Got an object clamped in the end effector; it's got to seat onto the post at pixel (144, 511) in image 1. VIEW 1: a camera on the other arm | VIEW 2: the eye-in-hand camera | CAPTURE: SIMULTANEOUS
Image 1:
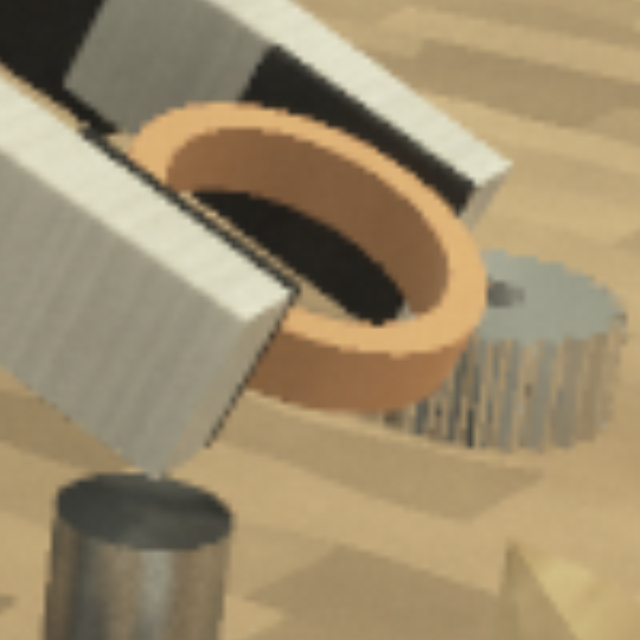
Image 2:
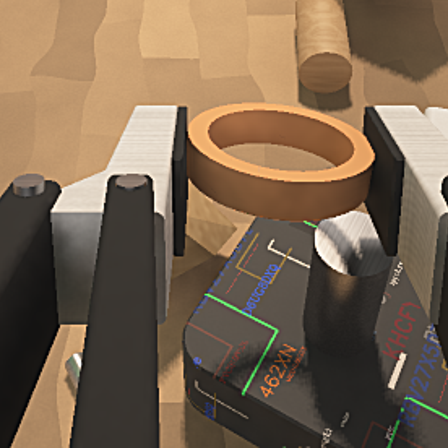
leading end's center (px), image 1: [276, 285]
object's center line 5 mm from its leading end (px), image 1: [296, 245]
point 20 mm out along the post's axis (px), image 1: [165, 312]
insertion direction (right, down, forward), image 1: [-0.05, 0.94, 0.34]
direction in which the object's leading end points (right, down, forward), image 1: [-0.28, 0.76, 0.58]
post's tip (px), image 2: [354, 242]
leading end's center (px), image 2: [275, 174]
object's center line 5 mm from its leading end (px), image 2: [278, 151]
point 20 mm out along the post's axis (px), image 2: [367, 178]
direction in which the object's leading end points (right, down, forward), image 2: [-0.09, 0.95, 0.30]
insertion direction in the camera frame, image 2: [0.00, 0.78, 0.63]
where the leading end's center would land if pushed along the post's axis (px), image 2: [270, 232]
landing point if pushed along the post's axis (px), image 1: [254, 460]
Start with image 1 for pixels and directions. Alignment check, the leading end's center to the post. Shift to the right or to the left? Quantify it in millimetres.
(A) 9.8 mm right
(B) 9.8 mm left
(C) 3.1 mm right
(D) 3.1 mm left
B
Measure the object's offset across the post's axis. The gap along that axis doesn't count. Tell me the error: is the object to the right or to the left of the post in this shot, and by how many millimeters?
To the right, 9.8 millimeters
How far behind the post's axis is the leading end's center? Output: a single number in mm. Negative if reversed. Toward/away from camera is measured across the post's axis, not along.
14.7
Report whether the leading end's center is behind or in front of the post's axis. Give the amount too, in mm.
14.7 mm behind
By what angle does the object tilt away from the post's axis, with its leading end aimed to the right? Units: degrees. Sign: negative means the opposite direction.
-16
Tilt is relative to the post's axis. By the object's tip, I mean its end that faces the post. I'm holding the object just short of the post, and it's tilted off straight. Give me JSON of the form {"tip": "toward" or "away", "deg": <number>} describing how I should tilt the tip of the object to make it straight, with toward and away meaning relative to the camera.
{"tip": "toward", "deg": 14}
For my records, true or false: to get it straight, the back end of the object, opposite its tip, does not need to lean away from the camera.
False
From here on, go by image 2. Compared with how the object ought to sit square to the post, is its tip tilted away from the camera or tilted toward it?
Toward it
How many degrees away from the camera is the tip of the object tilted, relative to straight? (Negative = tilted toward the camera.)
-22°
